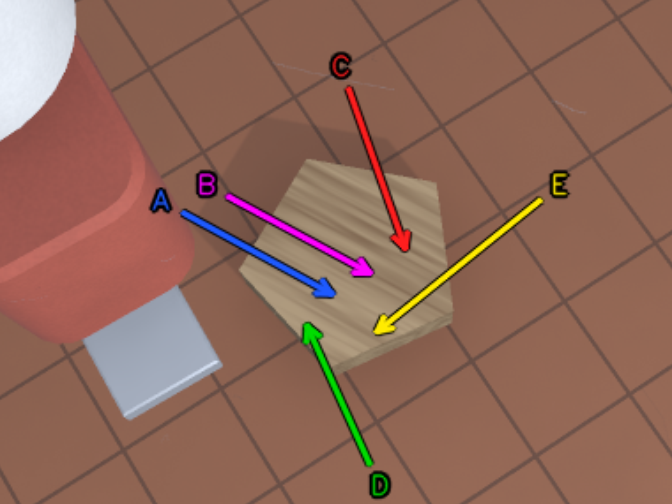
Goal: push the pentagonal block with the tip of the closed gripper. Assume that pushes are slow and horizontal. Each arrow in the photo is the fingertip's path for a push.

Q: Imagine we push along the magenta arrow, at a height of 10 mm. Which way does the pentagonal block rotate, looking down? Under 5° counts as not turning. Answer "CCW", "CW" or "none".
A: none
